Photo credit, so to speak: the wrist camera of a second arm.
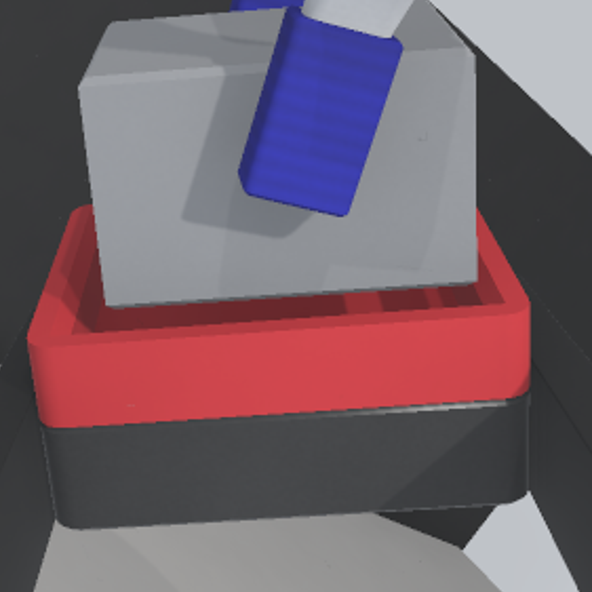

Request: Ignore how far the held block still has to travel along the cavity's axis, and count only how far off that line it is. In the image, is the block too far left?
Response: No

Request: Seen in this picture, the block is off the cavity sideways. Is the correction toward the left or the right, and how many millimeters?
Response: Toward the left, 2 mm

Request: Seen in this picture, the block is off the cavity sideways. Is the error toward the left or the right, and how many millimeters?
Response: Toward the right, 2 mm

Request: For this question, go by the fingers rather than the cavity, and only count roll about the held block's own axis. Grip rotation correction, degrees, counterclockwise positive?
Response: +6°

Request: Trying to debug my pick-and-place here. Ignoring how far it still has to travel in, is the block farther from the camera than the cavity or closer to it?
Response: Closer

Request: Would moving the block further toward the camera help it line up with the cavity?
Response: No

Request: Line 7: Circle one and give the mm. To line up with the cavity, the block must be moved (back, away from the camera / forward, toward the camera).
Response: Back, away from the camera, 2 mm
